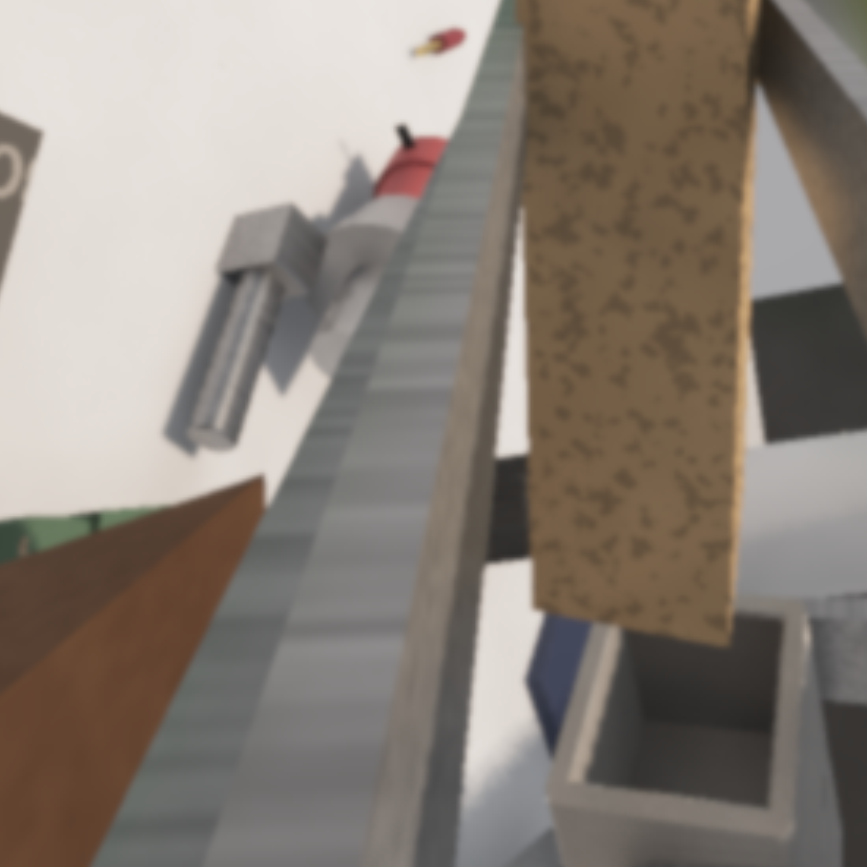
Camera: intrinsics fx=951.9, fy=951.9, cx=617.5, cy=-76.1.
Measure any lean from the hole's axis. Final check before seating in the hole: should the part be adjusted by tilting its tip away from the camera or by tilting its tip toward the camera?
It should be adjusted by tilting its tip 3° toward the camera.
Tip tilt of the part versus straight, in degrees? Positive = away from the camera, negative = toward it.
+3°
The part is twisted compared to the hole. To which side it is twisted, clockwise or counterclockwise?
Counterclockwise
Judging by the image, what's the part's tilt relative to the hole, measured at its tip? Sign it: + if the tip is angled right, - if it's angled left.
-10°
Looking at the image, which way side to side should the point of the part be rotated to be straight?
Right
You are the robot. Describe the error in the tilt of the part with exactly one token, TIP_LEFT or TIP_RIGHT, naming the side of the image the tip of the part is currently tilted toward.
TIP_LEFT
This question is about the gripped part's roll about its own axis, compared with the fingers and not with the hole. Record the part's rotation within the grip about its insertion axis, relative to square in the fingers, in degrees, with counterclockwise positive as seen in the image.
-14°
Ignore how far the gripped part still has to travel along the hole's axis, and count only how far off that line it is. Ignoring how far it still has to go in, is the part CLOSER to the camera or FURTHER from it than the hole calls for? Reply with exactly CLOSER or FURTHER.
FURTHER
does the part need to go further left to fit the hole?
no
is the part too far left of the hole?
yes
